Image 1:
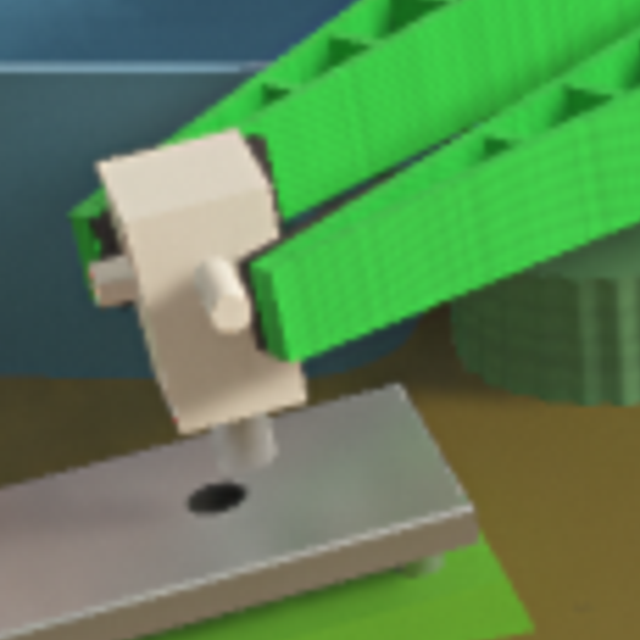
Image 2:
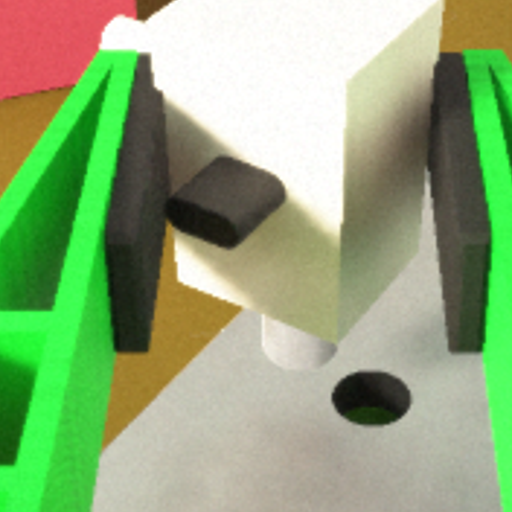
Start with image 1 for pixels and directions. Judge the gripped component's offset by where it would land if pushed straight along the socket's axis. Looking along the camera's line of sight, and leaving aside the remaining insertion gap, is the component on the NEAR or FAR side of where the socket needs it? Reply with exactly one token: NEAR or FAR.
NEAR

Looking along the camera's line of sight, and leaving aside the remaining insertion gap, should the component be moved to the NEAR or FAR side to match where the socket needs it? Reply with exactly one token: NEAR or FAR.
FAR

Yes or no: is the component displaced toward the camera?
Yes

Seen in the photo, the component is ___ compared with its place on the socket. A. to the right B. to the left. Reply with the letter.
A

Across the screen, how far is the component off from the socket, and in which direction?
3.6 mm to the right

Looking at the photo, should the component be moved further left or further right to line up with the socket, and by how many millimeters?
Further left, 3.6 mm
